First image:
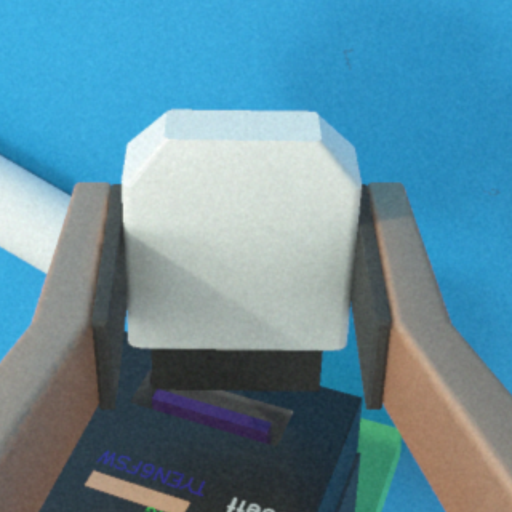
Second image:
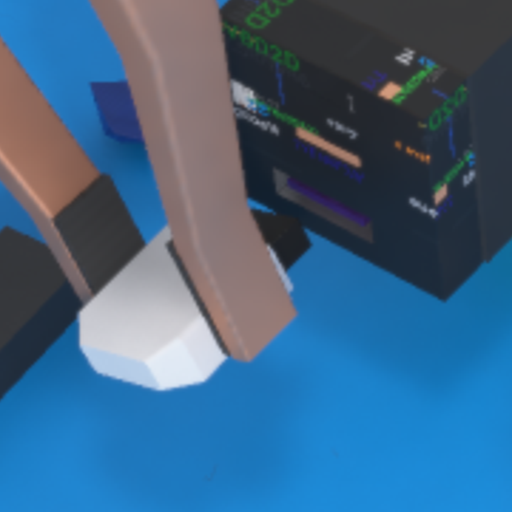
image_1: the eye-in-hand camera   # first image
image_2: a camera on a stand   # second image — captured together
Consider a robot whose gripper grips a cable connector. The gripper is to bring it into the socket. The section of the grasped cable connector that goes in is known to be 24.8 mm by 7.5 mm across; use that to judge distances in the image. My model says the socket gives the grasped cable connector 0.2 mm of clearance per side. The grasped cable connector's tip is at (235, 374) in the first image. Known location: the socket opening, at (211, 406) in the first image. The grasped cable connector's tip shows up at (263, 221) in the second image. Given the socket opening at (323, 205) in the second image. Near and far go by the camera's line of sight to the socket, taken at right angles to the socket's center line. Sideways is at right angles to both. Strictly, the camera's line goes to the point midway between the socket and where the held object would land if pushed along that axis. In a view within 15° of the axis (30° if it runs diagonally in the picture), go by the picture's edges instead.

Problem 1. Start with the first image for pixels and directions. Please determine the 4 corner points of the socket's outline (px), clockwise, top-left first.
(150, 369), (293, 411), (277, 447), (129, 402)

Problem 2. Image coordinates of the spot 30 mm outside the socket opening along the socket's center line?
(209, 261)

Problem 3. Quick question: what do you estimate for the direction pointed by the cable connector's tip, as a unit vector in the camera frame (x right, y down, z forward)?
[-0.02, 0.86, 0.52]

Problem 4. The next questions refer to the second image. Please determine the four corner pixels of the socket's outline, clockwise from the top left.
(272, 167), (370, 218), (373, 244), (276, 193)

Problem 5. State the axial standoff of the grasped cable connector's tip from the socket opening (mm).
11.8

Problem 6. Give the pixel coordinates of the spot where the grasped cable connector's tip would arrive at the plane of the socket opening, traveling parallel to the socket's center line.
(301, 185)

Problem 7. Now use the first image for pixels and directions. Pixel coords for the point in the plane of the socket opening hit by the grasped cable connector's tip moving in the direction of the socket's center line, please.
(235, 428)

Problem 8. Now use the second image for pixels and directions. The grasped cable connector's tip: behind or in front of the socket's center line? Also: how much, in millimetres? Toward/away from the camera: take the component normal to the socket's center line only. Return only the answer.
0.5 mm behind

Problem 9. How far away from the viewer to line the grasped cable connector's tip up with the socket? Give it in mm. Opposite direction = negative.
-0.5

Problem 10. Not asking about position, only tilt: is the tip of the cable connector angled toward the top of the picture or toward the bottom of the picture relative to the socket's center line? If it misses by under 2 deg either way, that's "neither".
neither

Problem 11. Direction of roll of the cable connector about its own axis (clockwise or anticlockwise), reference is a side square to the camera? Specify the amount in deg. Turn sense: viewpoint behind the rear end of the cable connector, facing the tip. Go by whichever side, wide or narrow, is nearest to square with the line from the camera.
36 deg clockwise

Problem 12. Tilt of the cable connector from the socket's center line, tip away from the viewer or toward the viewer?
Toward

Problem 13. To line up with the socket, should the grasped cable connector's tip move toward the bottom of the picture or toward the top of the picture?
Down

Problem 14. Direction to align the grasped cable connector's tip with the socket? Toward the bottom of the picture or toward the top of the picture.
Down

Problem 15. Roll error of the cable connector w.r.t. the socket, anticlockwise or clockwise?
Anticlockwise

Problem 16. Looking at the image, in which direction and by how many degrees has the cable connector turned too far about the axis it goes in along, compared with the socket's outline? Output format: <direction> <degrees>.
counterclockwise 21
